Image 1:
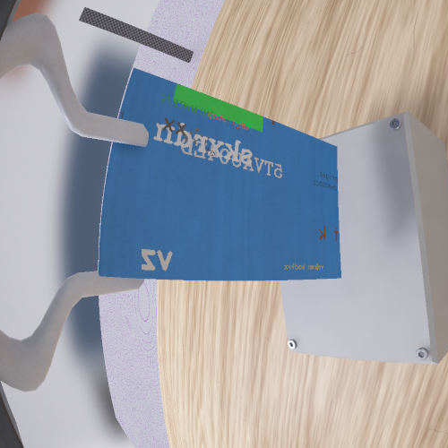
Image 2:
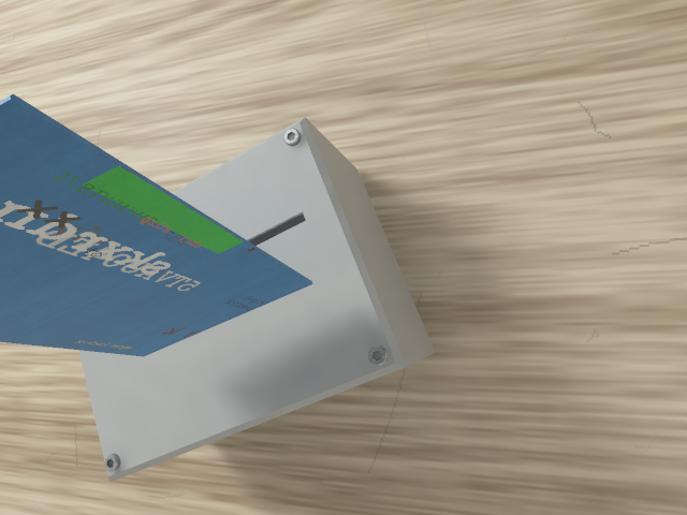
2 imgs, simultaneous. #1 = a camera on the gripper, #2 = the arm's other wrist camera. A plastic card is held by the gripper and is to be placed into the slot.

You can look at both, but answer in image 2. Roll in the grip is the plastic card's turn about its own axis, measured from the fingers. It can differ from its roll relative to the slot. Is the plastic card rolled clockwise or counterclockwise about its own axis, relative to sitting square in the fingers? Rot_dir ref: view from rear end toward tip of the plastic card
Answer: Counterclockwise
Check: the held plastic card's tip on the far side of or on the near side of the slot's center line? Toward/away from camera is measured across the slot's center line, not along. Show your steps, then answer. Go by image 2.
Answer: Image 2: tip at [225, 320], slot at [227, 255]
Image 1: tip at [338, 209], slot at [316, 218]
Let g be the gap along the axis, d the offset away from image 2's camera, and s the offset downward in image 2
s ≈ 19.0 mm
In image 2 it looks -3.4 mm out along the axis: 0.55 g + 0.83 d - 0.09 s = -3.4
In image 1 it looks -4.1 mm across the axis (down is positive): 0.95 d + 0.32 s = -4.1
Solving: g = 13.1 mm, d = -10.7 mm
Answer: Near side
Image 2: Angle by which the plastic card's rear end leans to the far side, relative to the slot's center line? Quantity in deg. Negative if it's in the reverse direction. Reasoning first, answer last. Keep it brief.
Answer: If it were straight, the plastic card would be seen about 33° from end-on
It's seen about 32° from end-on
Its rear end leans 33 - 32 = 1° to the near side, so its tip points to the far side
Answer: -1
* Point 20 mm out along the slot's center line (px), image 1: [286, 216]
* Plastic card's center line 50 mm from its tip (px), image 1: [226, 187]
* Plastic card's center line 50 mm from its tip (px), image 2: [81, 280]
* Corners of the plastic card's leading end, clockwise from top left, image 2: [147, 352], [307, 283], [308, 286], [148, 355]
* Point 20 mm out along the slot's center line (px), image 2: [187, 246]
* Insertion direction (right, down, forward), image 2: [0.32, 0.12, 0.94]
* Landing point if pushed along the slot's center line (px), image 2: [249, 320]
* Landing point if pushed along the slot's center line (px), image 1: [355, 211]
